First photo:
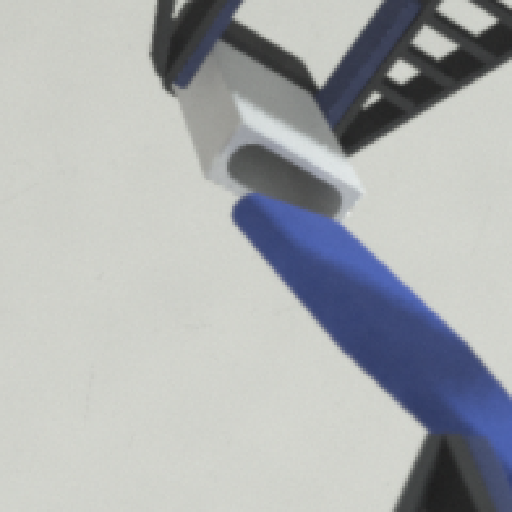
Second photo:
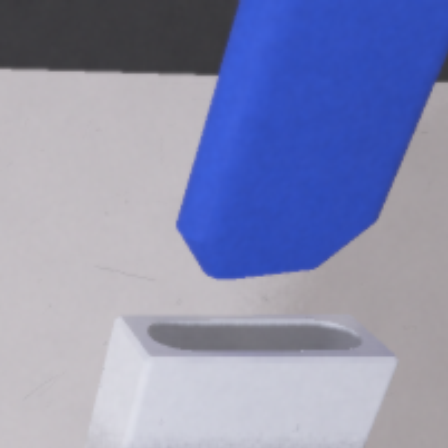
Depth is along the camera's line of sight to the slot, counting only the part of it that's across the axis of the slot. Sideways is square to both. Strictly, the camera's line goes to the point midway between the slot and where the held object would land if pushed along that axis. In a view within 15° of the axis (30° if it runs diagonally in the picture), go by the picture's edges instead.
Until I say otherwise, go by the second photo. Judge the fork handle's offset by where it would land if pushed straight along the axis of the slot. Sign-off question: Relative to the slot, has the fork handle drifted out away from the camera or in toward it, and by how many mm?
Out away from the camera, 2.2 mm
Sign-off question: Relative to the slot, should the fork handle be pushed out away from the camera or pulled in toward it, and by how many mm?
In toward the camera, 2.2 mm
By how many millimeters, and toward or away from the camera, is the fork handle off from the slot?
2.2 mm away from the camera.
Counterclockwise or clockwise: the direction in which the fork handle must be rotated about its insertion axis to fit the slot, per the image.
clockwise
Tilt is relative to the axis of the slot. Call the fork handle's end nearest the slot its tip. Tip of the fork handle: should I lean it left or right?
Right.
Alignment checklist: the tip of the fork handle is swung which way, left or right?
left
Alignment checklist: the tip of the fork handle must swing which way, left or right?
right
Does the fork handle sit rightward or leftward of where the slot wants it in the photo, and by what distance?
Leftward, 1.1 mm
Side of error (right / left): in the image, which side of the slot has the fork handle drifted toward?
Left
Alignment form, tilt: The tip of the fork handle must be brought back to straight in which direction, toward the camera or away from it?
The tip must be brought back 9° toward the camera.
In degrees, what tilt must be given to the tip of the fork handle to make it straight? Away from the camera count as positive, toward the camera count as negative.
-9°
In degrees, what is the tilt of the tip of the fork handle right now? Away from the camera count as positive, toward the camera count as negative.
+9°
